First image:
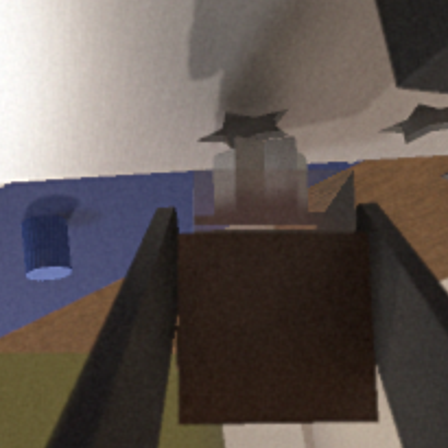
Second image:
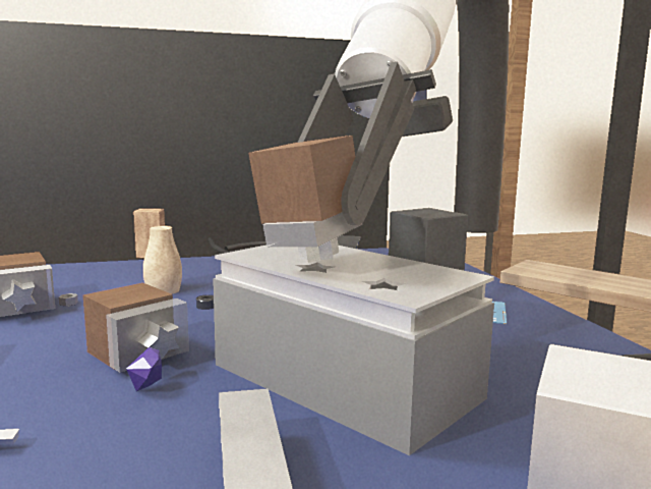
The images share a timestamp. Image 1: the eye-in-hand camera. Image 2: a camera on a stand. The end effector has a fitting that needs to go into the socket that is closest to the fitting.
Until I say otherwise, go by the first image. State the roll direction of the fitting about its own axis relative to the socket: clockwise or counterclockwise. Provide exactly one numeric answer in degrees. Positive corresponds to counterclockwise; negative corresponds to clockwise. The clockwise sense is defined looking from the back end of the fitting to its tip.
10

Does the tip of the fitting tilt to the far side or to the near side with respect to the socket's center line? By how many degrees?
near side, 4°

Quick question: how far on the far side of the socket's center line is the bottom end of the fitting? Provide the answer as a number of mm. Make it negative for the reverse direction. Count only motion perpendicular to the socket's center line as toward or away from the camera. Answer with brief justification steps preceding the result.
The first image: tip at (261, 149), socket at (247, 131)
The second image: tip at (319, 257), socket at (314, 267)
Let g be the gap along the axis, d the offset away from the first image's camera, and s the offset to the right in the first image
s ≈ 2.5 mm
In the first image it looks 4.9 mm out along the axis: 0.9 g + 0.43 d = 4.9
In the second image it looks 5.7 mm out along the axis: 0.97 g - 0.23 d - 0.1 s = 5.7
Solving: g = 5.9 mm, d = -1.0 mm
Final answer: -1.0

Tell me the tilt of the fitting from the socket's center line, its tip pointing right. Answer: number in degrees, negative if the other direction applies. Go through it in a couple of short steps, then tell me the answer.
Tip at (261, 149)
50 mm back along its center line: (266, 362)
If it were straight, that would be at (300, 357)
The difference has a component of 34.0 px left
At about 4.52 px/mm, that's 34.0 / 4.52 = 7.5 mm
Its back end leans asin(7.5 / 50) = 9° that way, so its tip points right
Final answer: 9
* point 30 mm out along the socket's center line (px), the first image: (268, 248)
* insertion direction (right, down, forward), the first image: [-0.16, -0.95, 0.28]
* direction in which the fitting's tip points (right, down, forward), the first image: [-0.01, -0.98, 0.19]
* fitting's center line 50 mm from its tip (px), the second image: (305, 168)
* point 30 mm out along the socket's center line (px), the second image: (315, 214)
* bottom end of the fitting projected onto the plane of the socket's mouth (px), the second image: (319, 267)
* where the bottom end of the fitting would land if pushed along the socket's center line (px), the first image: (257, 127)

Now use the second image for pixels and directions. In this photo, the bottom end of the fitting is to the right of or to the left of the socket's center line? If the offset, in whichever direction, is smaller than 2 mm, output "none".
right
